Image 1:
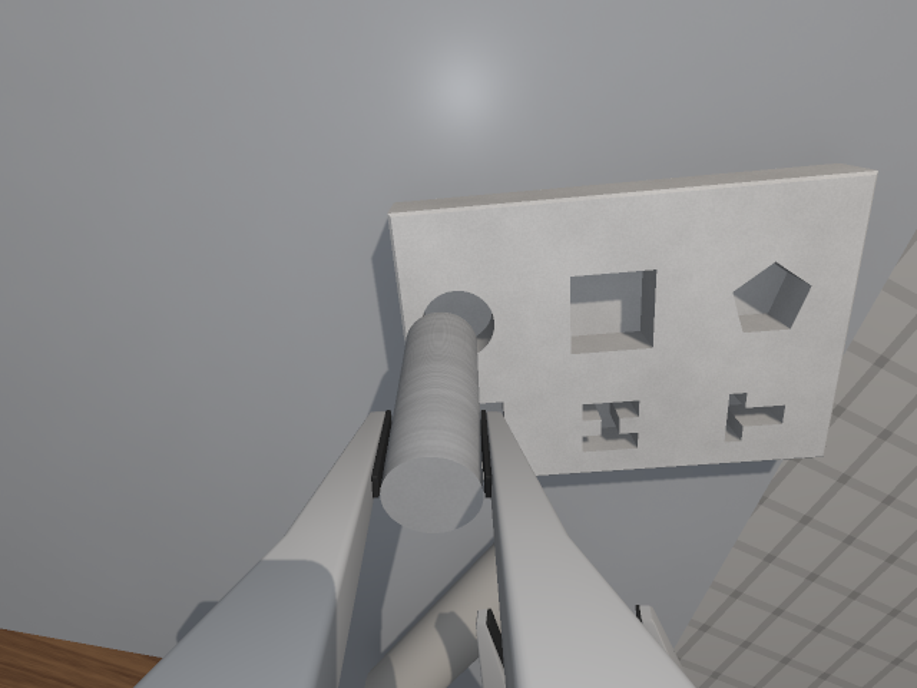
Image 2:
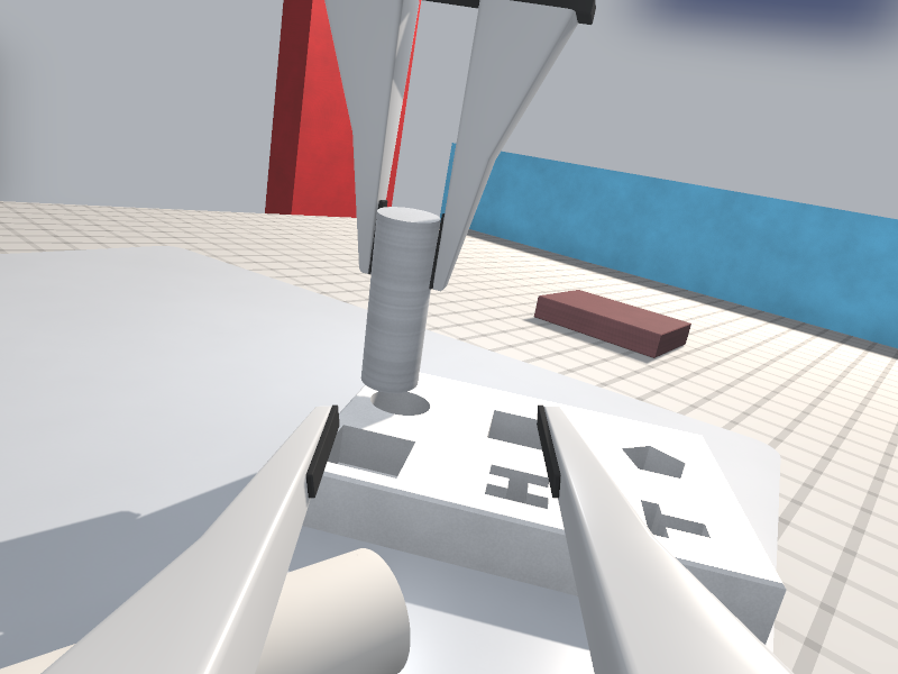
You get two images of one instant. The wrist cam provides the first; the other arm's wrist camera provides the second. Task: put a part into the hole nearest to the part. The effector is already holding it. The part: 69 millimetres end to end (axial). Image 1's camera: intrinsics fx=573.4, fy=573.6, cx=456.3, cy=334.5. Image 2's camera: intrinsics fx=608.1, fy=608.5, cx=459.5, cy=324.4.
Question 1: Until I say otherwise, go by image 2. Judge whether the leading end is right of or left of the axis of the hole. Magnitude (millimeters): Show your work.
Leading end at (389, 379), hole at (400, 402)
Gap along the axis ≈ 9.9 mm
Pushed straight in, it lands at (386, 401)
Its miss has a component of 14.1 px left
Scale that way ≈ 2.39 px/mm
Offset = 14.1 / 2.39 = 5.9 mm
Answer: 5.9 mm left
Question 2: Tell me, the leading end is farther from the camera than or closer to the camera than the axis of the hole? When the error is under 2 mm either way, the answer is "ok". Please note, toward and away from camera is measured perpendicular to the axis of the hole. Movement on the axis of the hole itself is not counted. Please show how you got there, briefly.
Image 2: leading end at (389, 379), hole at (400, 402)
Image 1: leading end at (441, 343), hole at (458, 325)
Let g be the gap along the axis, d the offset away from image 2's camera, and s the offset to the right in image 2
s ≈ -5.9 mm
In image 2 it looks 8.7 mm out along the axis: 0.92 g + 0.4 d = 8.7
In image 1 it looks 6.2 mm out along the axis: 0.38 g - 0.88 d - 0.28 s = 6.2
Solving: g = 9.9 mm, d = -0.9 mm
Answer: ok
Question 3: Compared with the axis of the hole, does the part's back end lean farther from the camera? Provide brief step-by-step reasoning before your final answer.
If it were straight, the part would be seen about 68° from end-on
It's seen about 62° from end-on
Its back end leans 68 - 62 = 6° closer to the camera, so its leading end points farther from the camera
Answer: no
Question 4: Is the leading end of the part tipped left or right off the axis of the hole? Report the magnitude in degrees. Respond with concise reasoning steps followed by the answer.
Leading end at (389, 379)
50 mm back along its center line: (403, 264)
If it were straight, that would be at (407, 261)
The difference has a component of 4.1 px left
At about 2.59 px/mm, that's 4.1 / 2.59 = 1.6 mm
Its back end leans asin(1.6 / 50) = 2° that way, so its leading end points right
Answer: 2 degrees right
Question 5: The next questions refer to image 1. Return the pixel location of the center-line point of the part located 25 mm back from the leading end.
(438, 386)
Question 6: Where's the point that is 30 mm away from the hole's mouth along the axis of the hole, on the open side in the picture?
(457, 363)
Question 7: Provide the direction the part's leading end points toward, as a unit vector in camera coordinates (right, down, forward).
[0.01, -0.49, 0.87]
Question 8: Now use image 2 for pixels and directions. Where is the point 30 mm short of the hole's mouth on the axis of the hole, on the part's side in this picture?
(411, 335)
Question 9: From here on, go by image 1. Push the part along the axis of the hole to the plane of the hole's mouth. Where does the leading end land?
(442, 332)
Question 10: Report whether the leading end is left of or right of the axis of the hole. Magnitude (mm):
5.3 mm left
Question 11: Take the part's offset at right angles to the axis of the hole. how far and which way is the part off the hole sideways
5.3 mm left
